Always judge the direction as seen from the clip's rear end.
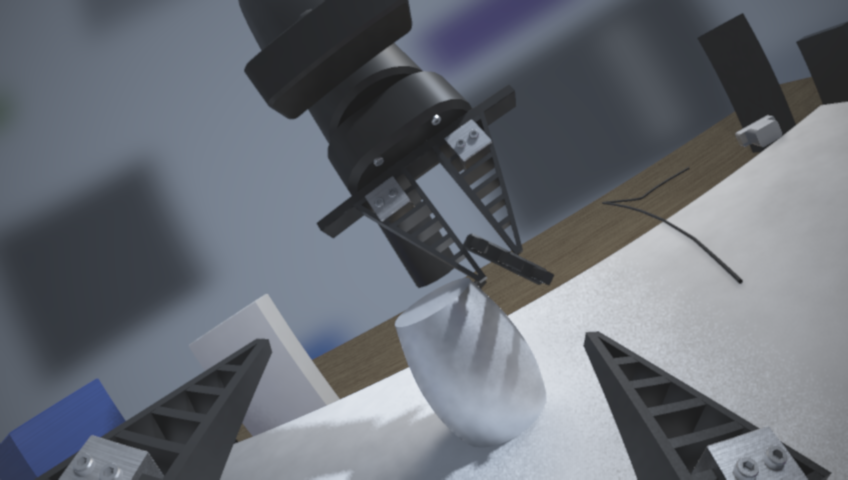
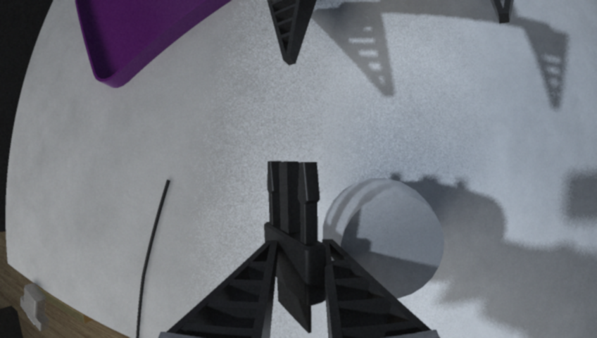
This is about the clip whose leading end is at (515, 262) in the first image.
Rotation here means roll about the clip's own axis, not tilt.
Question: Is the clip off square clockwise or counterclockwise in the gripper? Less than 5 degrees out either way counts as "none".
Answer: Clockwise
